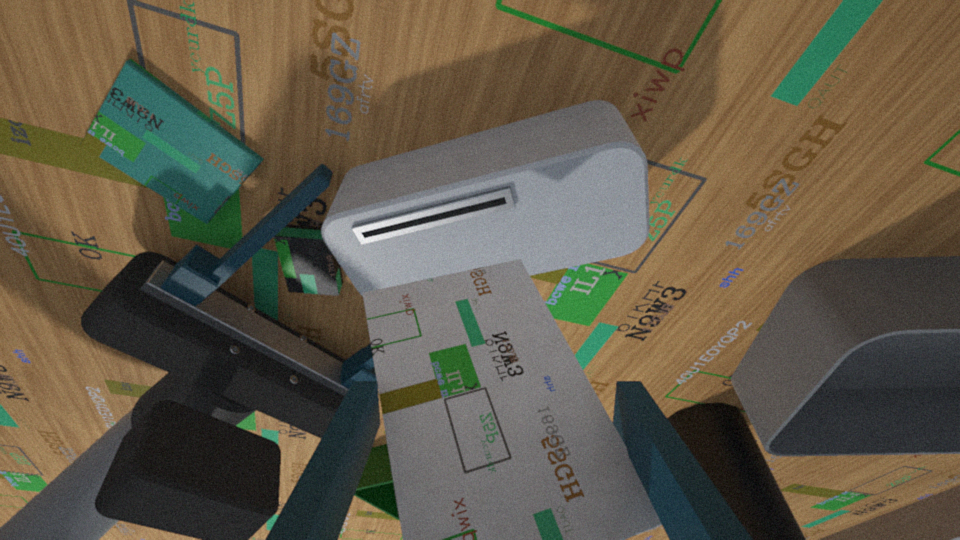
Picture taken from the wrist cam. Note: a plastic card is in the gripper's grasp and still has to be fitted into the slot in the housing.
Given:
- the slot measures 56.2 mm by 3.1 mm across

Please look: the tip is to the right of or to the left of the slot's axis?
Right
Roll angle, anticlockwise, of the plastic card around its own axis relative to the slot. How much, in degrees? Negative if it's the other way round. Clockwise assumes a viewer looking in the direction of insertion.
-16
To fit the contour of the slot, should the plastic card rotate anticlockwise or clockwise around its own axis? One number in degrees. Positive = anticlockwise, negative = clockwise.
16
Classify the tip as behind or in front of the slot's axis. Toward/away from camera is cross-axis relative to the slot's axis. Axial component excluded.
Behind
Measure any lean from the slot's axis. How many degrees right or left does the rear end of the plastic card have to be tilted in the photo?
18° left.
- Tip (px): (444, 275)
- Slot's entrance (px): (431, 218)
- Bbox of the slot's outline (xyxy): [360, 196, 506, 238]
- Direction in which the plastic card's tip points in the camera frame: [-0.30, -0.66, 0.68]
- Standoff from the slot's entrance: 25.0 mm
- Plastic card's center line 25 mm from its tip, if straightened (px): (439, 334)
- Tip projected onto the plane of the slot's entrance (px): (448, 230)
